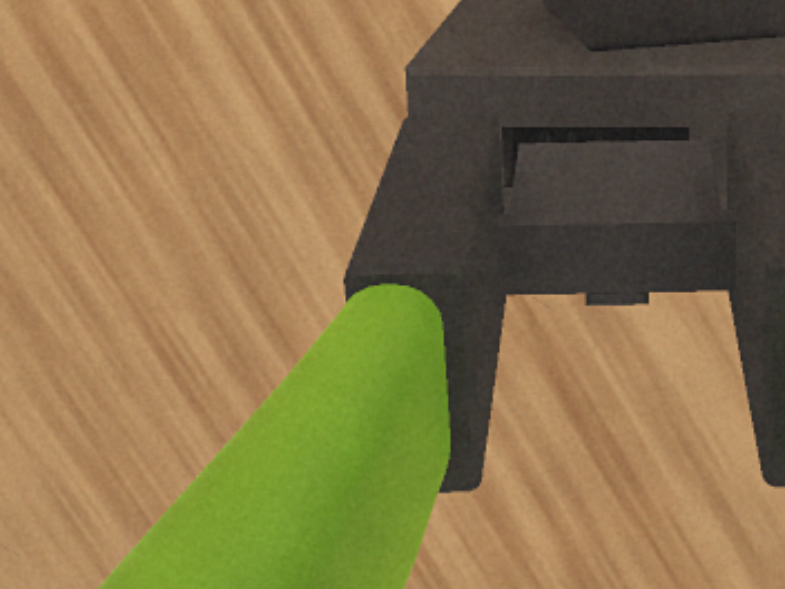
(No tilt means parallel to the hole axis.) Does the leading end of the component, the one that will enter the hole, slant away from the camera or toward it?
toward
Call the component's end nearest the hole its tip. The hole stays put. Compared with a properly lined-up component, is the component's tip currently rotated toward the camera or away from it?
The tip is rotated 4° toward the camera.
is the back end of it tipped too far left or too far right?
right
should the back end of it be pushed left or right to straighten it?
left
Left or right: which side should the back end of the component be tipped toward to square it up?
Left
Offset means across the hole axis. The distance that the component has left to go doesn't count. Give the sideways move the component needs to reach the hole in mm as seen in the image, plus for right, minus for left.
-2 mm
